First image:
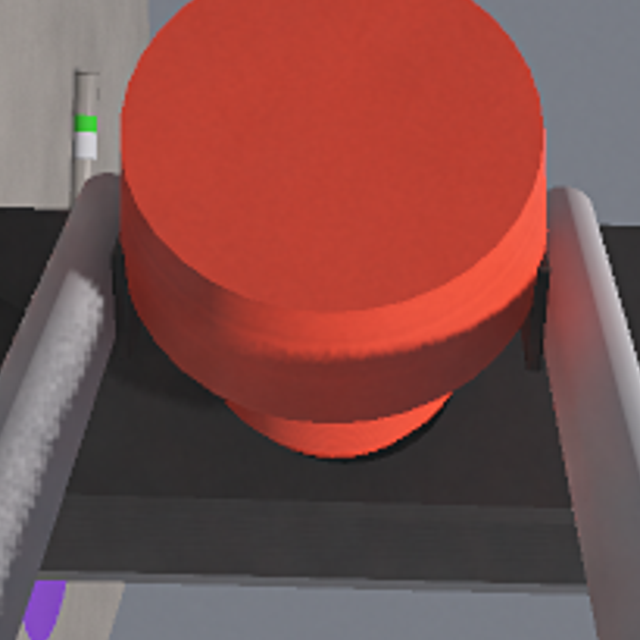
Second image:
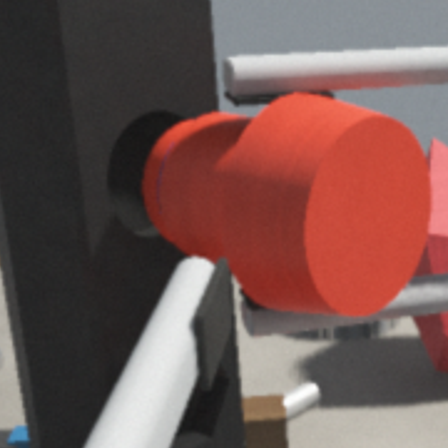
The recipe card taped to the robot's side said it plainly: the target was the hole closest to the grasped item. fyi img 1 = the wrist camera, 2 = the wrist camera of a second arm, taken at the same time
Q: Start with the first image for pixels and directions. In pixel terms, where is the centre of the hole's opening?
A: (347, 359)
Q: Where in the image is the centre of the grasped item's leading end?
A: (335, 354)
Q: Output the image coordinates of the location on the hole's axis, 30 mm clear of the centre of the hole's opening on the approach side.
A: (348, 250)
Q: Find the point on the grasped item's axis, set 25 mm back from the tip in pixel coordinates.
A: (334, 261)
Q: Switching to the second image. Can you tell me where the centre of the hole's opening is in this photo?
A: (159, 175)
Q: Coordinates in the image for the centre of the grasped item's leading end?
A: (191, 183)
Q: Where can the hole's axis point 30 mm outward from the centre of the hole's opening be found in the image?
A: (253, 192)
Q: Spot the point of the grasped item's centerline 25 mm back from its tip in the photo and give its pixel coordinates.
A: (270, 198)
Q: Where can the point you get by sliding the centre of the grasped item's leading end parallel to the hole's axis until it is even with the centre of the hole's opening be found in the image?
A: (169, 179)
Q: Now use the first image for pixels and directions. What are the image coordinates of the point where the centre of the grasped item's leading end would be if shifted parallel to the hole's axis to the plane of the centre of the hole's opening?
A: (336, 377)
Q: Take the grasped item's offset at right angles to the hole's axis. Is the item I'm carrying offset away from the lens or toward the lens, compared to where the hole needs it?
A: It's offset toward the lens.
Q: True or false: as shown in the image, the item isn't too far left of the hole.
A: False
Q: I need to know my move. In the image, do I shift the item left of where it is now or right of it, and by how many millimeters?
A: Right of it, 2 mm
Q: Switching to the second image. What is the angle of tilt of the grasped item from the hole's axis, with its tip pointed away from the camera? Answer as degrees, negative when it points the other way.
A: 0
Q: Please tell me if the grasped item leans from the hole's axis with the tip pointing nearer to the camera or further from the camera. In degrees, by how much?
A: 0 degrees
